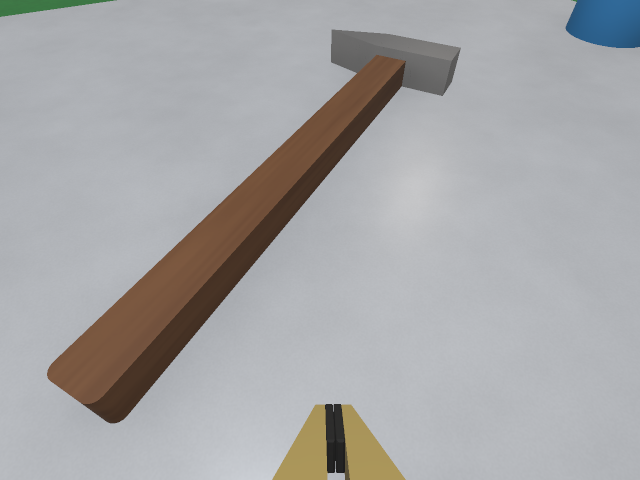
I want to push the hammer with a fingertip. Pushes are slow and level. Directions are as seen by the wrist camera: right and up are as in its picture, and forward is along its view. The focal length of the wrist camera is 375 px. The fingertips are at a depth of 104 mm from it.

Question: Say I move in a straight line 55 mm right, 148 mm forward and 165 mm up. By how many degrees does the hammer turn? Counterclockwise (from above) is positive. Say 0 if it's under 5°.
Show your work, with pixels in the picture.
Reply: The push goes from [333, 417] to [407, 66].
In the picture, it goes mostly up.
The center of mass is at [388, 73]. Projected to the push's height, it's at [387, 82].
The push's line passes right of the center of mass.
Pushing up, right of the center of mass, turns it counterclockwise.
Answer: 15
